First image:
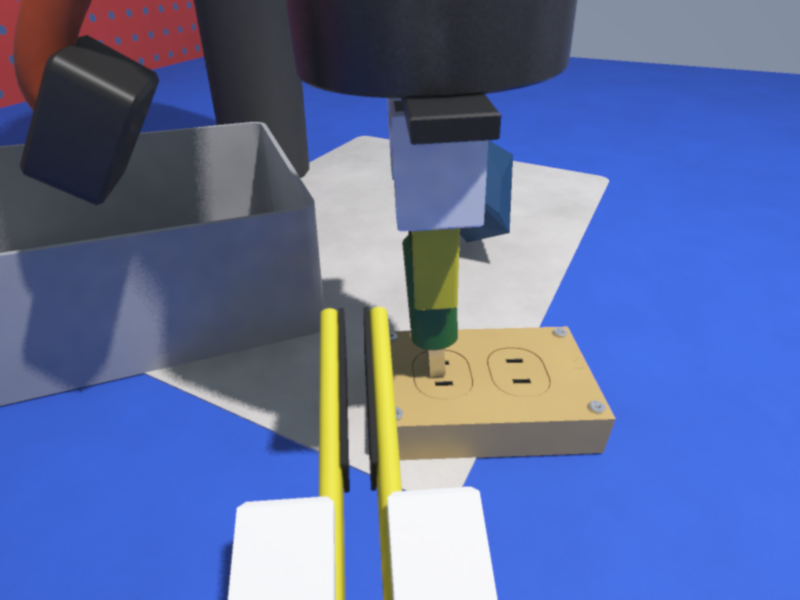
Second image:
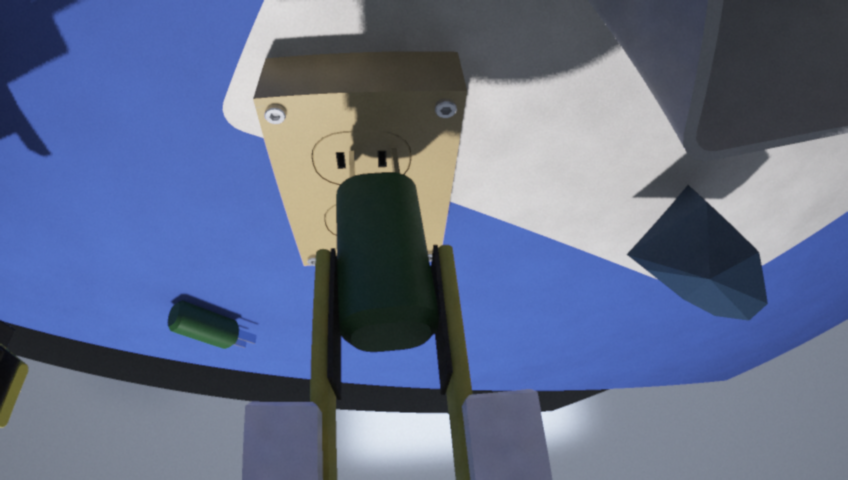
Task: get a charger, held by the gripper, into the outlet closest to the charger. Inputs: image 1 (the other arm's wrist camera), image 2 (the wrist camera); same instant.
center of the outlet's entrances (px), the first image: (442, 372)
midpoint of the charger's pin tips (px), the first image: (436, 366)
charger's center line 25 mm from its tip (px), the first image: (433, 317)
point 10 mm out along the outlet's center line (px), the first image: (443, 354)
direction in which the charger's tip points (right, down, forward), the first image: [0.09, 0.85, 0.52]
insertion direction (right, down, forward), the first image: [-0.01, 0.82, 0.57]
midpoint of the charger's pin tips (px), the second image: (373, 156)
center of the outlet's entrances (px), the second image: (361, 159)
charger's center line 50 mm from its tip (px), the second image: (386, 299)
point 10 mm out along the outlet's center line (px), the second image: (361, 184)
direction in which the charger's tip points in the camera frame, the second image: [-0.14, -0.78, 0.61]
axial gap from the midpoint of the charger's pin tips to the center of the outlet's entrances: 1 mm
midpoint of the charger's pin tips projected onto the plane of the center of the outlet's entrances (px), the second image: (373, 154)
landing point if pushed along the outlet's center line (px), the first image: (436, 367)
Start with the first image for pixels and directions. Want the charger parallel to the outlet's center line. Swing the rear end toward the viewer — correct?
yes
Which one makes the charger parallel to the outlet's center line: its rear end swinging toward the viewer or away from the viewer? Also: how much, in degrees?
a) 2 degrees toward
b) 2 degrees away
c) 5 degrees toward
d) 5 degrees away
a
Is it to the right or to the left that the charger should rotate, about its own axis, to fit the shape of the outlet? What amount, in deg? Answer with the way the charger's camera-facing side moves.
0 degrees
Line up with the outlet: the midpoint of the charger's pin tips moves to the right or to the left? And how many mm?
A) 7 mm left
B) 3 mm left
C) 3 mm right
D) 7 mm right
C
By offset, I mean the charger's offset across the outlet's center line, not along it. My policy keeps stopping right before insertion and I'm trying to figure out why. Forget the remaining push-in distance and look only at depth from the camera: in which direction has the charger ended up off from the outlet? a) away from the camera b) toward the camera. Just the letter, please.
a
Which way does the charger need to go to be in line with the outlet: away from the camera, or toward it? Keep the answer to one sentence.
It needs to go toward the camera.
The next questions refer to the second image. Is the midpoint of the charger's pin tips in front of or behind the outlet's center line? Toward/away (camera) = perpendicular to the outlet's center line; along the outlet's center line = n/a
in front
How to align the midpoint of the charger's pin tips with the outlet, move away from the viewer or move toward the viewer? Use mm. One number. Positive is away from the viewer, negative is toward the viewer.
2
